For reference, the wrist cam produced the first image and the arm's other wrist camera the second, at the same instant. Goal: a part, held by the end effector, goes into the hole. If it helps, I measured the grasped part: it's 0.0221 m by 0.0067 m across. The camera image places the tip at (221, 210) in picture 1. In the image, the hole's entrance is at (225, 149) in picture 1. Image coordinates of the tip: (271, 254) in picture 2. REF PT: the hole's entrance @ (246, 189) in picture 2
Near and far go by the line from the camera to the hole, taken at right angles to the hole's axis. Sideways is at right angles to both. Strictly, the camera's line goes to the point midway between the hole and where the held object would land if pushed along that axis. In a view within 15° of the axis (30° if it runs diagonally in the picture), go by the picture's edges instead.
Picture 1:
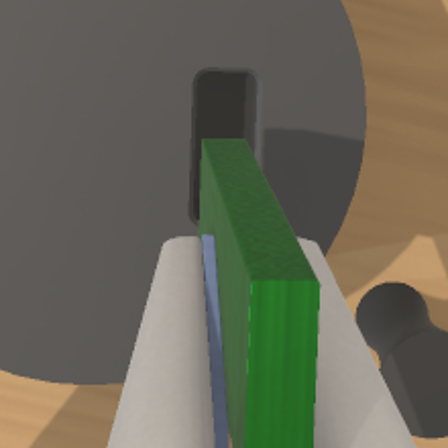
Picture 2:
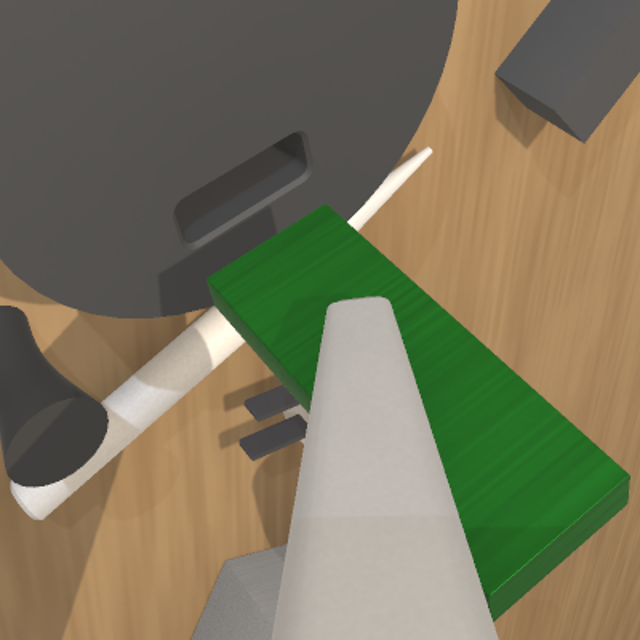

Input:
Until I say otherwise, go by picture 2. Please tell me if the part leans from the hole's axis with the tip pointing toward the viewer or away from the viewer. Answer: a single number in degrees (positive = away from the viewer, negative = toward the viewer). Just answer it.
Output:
-1

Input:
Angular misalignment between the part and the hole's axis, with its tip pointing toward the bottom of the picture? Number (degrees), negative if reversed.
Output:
-1

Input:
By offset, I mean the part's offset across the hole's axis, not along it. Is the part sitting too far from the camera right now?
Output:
No

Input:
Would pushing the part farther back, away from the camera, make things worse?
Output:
No

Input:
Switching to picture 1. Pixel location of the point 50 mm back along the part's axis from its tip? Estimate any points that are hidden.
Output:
(267, 349)

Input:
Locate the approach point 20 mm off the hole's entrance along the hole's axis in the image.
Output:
(237, 180)

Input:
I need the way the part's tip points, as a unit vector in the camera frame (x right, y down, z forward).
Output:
[-0.06, -0.09, 0.99]

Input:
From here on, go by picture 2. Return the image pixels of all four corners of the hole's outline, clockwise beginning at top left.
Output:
(174, 207), (302, 130), (311, 173), (188, 250)

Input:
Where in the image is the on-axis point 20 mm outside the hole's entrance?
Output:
(316, 255)

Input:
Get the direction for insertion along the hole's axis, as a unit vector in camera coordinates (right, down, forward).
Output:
[-0.58, -0.44, 0.69]

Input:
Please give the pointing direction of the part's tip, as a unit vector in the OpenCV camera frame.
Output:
[-0.57, -0.45, 0.68]

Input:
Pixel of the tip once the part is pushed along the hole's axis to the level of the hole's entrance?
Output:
(215, 199)

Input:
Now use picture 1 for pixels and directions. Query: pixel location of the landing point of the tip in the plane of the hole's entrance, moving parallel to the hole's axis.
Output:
(213, 182)

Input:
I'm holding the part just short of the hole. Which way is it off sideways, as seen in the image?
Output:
Left.
